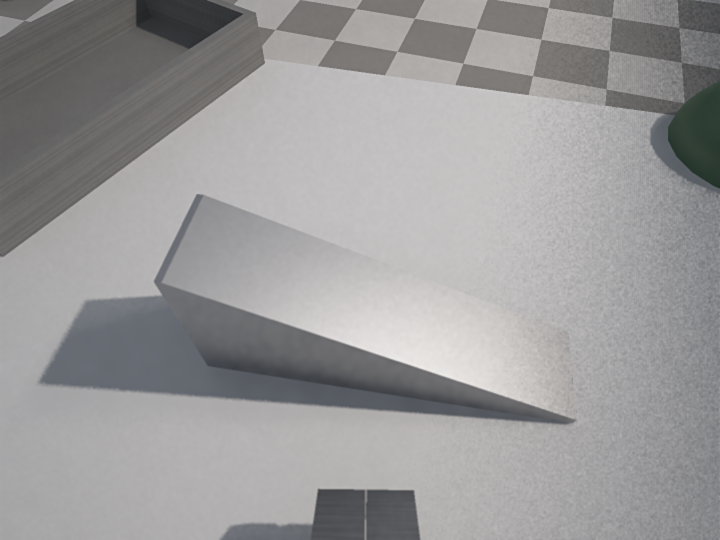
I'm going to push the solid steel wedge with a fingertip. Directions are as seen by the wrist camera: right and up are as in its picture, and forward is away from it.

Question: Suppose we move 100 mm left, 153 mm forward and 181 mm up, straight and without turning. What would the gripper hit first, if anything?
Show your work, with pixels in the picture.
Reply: Path of the gripper's tip: (365, 512) to (180, 43)
Height above the table: 18 mm to -2 mm
After 37 mm, a finger hits the solid steel wedge at (351, 357).
Answer: The solid steel wedge
